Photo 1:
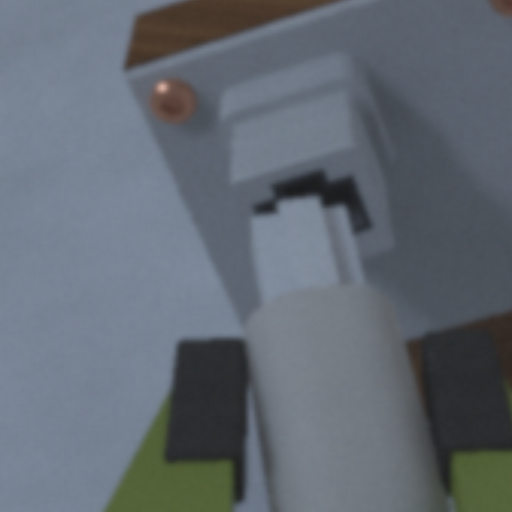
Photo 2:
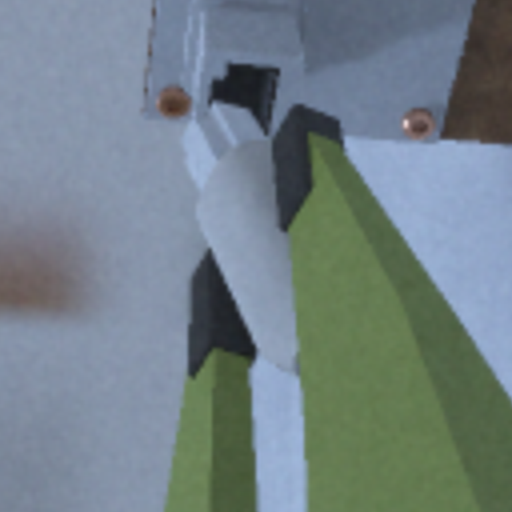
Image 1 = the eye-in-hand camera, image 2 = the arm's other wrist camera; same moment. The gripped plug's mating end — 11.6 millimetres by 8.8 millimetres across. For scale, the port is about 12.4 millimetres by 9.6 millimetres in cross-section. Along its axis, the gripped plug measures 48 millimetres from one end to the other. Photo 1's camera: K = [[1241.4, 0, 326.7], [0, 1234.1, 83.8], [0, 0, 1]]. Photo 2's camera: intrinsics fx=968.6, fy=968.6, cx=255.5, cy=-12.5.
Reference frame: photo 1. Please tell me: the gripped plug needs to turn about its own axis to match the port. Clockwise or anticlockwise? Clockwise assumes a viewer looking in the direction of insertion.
Anticlockwise
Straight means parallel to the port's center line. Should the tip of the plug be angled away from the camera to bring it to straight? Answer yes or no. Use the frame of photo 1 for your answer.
yes
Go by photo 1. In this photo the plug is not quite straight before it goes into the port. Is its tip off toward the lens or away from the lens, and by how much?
Toward the lens, 15°
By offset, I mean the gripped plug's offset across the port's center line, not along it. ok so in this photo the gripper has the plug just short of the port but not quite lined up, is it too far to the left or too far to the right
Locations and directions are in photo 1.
too far to the left
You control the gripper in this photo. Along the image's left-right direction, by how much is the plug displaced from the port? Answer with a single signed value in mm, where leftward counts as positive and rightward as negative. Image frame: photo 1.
+2.1 mm
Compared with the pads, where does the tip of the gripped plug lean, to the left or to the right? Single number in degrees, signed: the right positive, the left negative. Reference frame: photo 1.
-8
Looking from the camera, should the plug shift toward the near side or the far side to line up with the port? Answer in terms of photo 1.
Far side
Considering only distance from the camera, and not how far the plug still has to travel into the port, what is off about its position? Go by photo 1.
It is too close to the camera
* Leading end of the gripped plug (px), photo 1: (297, 227)
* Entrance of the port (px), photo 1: (313, 216)
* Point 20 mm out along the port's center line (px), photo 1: (318, 308)
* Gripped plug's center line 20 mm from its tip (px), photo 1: (326, 358)
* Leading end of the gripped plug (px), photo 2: (216, 134)
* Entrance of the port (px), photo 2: (248, 100)
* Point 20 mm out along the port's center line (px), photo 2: (254, 171)
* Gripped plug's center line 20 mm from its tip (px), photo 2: (257, 208)
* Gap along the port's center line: 10.5 mm
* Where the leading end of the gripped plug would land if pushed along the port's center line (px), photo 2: (215, 99)
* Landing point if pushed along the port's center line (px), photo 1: (296, 184)
